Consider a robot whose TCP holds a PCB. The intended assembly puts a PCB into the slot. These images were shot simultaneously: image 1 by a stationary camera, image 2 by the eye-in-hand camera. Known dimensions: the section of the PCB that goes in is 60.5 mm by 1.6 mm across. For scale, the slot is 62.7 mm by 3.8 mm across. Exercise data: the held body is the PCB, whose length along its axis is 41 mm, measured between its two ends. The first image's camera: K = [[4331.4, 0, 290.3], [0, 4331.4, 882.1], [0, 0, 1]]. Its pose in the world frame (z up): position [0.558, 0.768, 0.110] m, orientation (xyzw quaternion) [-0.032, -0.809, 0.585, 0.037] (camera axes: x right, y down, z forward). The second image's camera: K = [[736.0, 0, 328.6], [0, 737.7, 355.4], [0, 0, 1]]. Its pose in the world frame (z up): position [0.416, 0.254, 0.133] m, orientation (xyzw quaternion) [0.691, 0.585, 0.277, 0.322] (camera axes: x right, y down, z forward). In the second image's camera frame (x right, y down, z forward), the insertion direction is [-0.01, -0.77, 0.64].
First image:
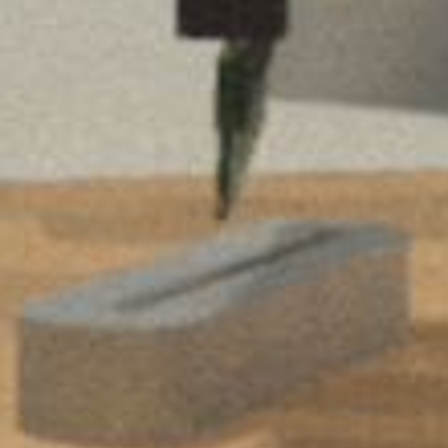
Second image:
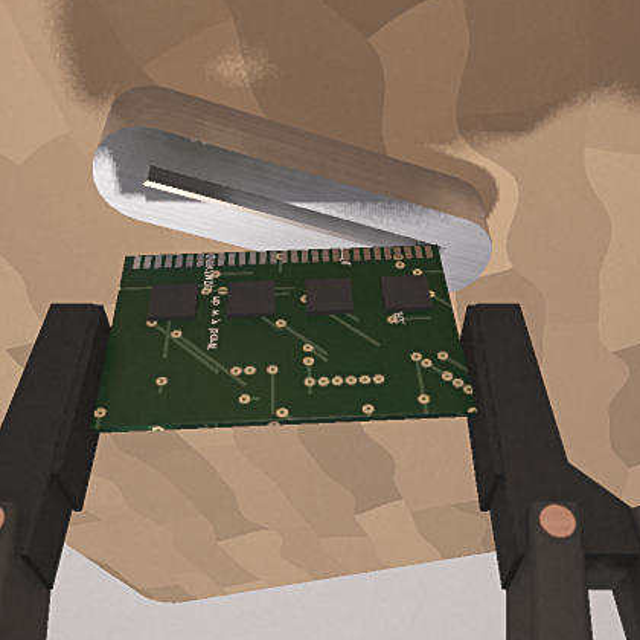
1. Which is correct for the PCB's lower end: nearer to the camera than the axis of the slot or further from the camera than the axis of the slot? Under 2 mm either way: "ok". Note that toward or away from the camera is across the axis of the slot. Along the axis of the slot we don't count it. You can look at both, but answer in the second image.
ok
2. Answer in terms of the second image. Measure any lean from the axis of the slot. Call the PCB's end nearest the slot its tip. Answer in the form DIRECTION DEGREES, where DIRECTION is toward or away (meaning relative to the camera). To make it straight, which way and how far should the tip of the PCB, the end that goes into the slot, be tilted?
toward 2
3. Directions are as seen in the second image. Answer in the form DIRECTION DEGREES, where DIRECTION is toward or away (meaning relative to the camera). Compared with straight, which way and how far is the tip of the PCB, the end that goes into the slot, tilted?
away 2
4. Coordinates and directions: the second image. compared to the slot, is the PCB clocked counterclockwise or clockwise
counterclockwise
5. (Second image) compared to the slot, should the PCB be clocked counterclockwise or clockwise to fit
clockwise
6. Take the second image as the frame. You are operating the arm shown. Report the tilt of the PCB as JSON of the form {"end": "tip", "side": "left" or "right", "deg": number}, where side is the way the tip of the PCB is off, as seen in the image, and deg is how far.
{"end": "tip", "side": "left", "deg": 3}
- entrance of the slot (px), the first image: [228, 268]
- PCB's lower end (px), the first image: [241, 169]
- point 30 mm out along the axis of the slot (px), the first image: [233, 25]
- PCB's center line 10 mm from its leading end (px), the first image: [245, 89]
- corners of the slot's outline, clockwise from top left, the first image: [104, 308], [314, 230], [341, 233], [133, 311]
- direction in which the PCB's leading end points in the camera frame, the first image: [-0.06, 0.93, 0.36]
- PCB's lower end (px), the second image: [282, 252]
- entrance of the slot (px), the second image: [300, 217]
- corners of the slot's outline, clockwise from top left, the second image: [149, 167], [441, 249], [434, 261], [146, 182]
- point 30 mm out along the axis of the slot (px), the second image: [297, 325]
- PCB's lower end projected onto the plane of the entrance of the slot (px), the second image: [284, 213]
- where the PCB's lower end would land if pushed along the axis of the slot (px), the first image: [239, 264]
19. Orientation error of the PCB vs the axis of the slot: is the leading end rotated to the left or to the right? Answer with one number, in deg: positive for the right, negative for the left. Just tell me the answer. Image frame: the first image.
-2
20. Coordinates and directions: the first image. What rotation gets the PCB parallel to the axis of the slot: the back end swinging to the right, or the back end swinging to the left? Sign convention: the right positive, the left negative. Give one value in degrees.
-2
